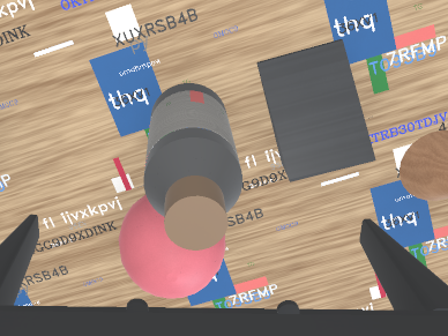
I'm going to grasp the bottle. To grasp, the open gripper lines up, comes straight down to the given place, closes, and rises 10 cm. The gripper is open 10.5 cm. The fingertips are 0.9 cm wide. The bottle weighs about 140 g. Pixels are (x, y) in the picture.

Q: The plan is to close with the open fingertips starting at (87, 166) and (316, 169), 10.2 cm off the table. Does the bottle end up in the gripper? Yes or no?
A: No
